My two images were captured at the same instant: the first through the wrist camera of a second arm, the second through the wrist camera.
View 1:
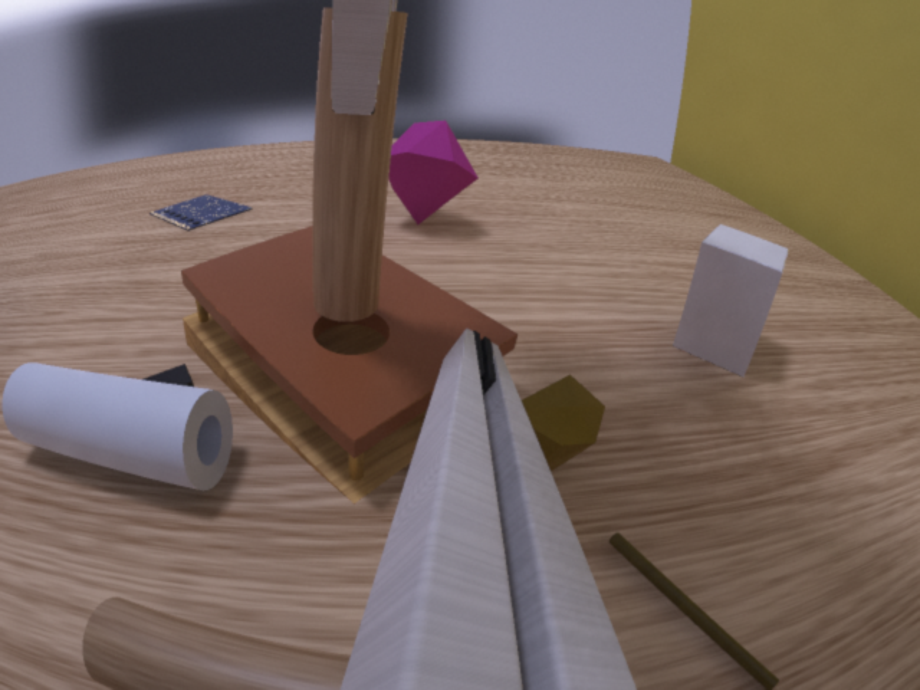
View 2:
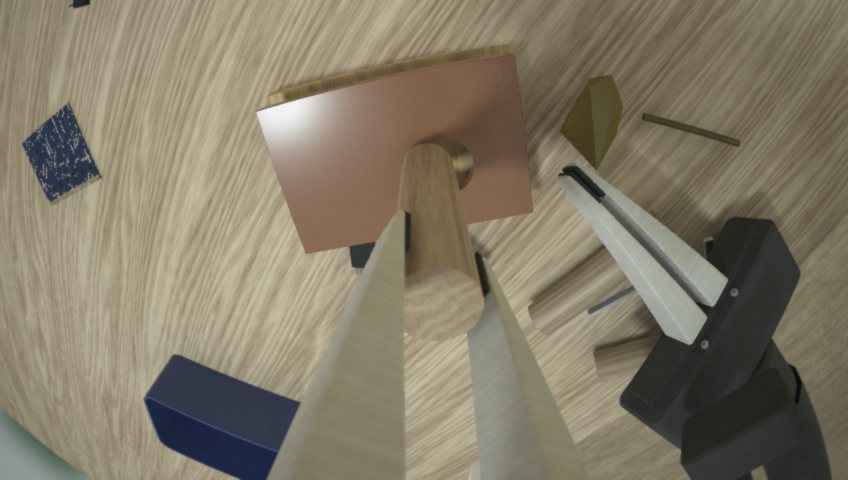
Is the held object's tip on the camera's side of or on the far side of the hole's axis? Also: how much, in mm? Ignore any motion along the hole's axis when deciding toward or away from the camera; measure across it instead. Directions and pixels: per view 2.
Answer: Camera's side, 3.4 mm
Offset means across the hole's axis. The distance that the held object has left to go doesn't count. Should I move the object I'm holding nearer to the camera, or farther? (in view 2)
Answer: I should move it farther.
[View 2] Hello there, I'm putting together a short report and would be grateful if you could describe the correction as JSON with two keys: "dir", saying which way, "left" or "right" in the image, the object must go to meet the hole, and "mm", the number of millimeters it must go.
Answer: {"dir": "right", "mm": 8.5}
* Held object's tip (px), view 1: (346, 302)
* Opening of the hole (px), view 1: (351, 330)
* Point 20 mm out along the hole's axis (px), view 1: (352, 283)
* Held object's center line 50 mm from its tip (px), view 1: (351, 174)
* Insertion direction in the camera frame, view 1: [-0.15, 0.79, 0.60]
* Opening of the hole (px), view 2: (445, 168)
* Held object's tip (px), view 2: (427, 168)
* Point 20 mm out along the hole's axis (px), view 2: (448, 183)
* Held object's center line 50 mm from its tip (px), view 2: (430, 215)
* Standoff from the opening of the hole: 6.4 mm
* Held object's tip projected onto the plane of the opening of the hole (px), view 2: (427, 163)
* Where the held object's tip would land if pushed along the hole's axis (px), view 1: (345, 316)
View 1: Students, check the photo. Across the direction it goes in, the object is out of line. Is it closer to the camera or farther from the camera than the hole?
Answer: Farther
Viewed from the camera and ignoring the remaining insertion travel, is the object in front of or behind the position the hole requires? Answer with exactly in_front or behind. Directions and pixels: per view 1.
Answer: behind
